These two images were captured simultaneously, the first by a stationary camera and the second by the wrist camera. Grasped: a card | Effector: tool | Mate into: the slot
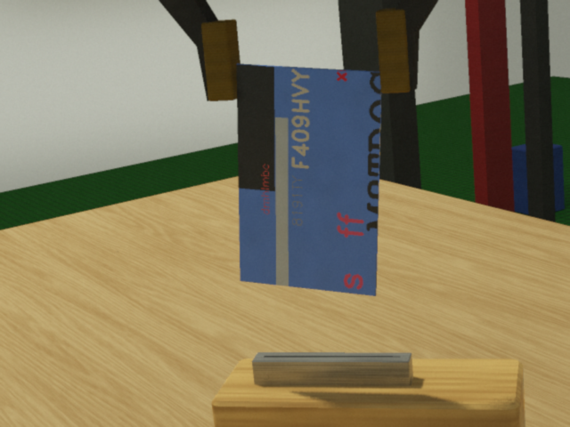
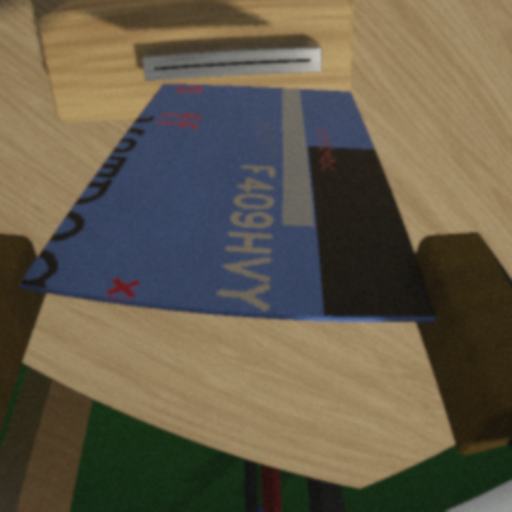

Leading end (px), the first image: [307, 288]
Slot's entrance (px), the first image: [331, 356]
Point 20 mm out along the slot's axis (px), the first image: [326, 308]
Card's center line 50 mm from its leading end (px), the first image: [307, 163]
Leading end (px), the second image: [256, 87]
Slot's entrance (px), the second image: [232, 63]
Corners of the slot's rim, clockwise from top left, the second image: [157, 66], [307, 58], [307, 62], [157, 70]
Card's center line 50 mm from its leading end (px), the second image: [242, 171]
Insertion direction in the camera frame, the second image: [0.00, -0.48, 0.88]
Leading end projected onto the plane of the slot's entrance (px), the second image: [251, 57]
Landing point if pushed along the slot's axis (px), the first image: [313, 358]

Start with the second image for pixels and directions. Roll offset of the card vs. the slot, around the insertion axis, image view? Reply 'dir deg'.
cw 3

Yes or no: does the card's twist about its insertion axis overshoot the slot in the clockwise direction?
Yes

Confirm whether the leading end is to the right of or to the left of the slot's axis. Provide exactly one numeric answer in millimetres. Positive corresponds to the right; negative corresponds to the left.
6.7

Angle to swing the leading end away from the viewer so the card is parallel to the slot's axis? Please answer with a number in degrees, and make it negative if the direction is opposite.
-3

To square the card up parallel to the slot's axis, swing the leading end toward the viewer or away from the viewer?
Toward

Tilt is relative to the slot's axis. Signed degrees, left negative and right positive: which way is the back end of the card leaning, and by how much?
-6°

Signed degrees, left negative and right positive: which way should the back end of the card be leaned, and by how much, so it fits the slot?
+6°

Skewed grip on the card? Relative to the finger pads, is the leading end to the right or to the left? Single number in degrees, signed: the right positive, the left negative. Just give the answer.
6
